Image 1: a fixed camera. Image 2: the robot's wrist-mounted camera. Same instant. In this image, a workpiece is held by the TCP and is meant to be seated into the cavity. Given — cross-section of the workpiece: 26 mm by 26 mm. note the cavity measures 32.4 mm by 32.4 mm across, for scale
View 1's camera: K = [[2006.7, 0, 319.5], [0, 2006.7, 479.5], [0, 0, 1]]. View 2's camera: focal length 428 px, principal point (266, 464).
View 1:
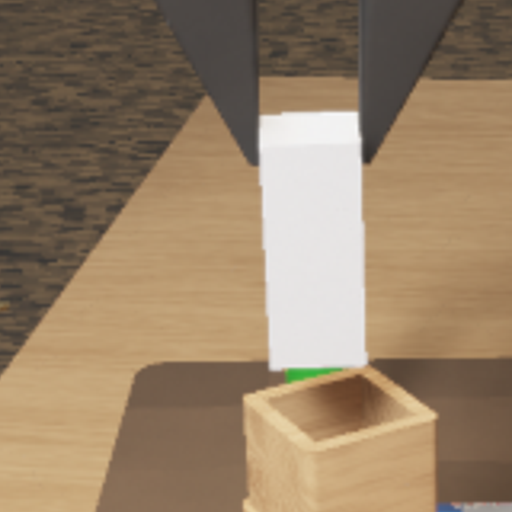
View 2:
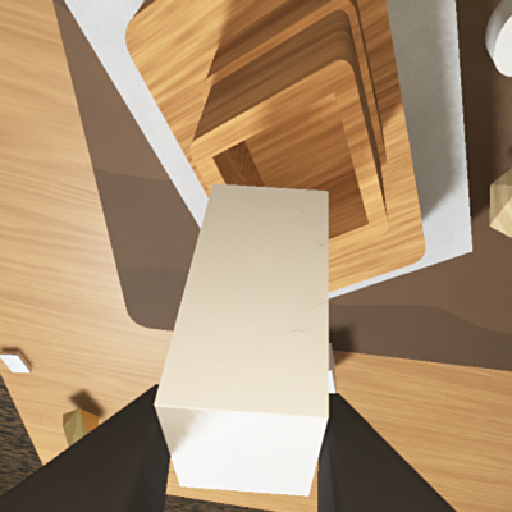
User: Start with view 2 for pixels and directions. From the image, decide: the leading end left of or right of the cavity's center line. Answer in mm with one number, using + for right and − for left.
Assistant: -5.4
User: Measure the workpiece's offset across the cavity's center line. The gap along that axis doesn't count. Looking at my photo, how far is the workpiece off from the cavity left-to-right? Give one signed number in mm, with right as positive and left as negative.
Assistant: -5.4 mm
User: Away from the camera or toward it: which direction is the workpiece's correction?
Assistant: Toward the camera.
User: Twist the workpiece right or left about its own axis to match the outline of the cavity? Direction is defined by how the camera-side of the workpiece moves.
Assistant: Left
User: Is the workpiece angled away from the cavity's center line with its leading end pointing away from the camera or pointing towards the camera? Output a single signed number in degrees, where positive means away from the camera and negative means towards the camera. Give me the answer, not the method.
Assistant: 0
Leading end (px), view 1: (317, 348)
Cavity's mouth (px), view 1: (338, 407)
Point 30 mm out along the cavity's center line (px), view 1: (335, 309)
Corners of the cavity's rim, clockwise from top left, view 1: (262, 399), (361, 373), (416, 415), (315, 442)
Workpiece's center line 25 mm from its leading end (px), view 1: (314, 264)
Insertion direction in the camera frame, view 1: [0.03, 0.88, 0.47]
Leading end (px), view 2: (268, 242)
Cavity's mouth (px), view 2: (294, 192)
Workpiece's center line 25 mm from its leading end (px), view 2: (260, 309)
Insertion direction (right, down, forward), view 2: [0.07, -0.86, 0.51]
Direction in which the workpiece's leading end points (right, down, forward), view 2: [0.07, -0.86, 0.51]
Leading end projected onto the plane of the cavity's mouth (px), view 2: (273, 200)
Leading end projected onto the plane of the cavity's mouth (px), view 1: (319, 411)
